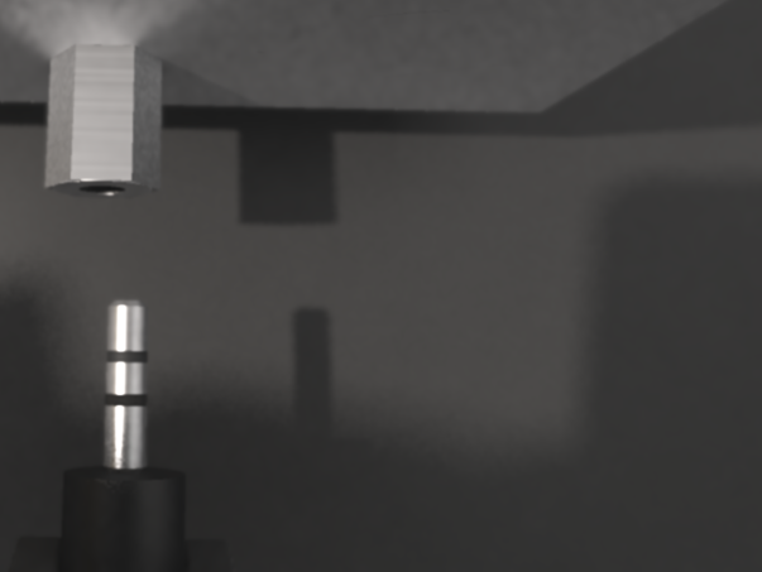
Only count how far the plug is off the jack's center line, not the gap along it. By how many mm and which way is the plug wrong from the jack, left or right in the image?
2.6 mm right

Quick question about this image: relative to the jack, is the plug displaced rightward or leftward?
It's displaced rightward.

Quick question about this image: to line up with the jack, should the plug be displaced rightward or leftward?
It should be displaced leftward.
